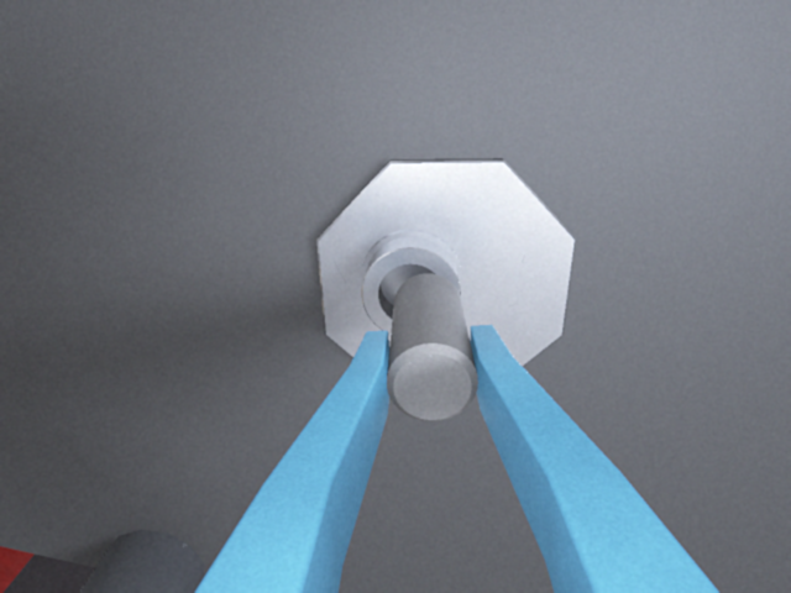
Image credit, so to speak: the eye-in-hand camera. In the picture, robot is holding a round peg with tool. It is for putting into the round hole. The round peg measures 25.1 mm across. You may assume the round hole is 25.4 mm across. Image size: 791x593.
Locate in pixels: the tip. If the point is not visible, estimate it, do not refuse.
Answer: (427,302)
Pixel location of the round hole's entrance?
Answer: (411,295)
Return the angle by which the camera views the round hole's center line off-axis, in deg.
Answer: 22.4 degrees
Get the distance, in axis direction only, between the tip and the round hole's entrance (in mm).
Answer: 4 mm
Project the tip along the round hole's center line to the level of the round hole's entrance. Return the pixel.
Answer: (427,298)
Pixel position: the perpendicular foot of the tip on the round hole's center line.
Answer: (410,299)
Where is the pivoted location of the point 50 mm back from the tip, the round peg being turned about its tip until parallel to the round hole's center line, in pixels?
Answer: (431,372)
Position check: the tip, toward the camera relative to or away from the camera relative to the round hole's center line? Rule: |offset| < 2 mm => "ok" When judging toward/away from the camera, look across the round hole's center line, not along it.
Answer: ok
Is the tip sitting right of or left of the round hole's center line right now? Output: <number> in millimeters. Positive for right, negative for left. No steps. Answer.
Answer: 6
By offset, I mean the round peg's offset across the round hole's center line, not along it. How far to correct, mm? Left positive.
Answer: 6 mm
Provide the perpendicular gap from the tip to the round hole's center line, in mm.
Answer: 6 mm
